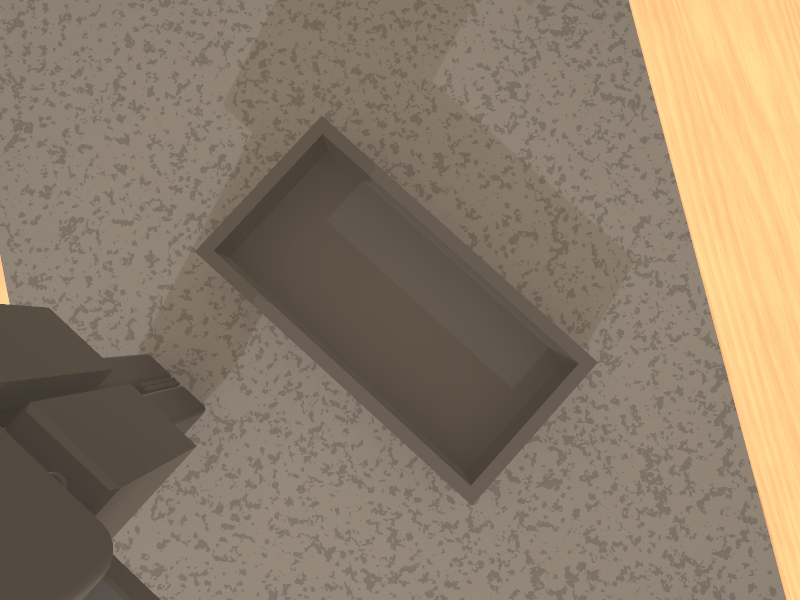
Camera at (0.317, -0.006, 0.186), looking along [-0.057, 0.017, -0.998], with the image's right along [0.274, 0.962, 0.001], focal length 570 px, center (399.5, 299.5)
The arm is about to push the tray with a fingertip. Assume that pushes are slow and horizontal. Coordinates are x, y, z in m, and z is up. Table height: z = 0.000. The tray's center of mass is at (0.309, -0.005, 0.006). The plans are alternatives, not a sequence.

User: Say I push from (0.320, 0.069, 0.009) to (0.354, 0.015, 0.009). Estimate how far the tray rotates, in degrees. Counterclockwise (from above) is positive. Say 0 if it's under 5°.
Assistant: -32

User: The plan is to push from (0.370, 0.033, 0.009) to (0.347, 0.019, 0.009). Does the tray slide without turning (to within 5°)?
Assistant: Yes.

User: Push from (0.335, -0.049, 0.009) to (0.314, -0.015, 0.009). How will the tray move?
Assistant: It slides along with almost no turn.

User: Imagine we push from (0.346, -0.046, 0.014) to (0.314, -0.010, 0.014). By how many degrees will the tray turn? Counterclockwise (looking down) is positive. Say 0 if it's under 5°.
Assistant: 0

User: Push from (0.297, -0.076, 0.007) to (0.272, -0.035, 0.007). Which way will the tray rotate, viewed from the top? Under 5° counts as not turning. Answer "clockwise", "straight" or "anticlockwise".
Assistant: clockwise

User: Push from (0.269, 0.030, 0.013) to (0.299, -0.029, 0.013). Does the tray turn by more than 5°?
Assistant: Yes.

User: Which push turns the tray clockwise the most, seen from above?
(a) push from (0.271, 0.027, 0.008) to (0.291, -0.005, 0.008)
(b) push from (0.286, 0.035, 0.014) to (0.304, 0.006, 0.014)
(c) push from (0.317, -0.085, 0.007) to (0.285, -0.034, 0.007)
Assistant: (c)

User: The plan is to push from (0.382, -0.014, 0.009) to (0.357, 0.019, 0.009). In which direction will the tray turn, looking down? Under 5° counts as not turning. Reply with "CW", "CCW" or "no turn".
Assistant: CCW

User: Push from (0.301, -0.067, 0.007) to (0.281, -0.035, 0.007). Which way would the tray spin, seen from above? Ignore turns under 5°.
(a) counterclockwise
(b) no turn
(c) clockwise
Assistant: c
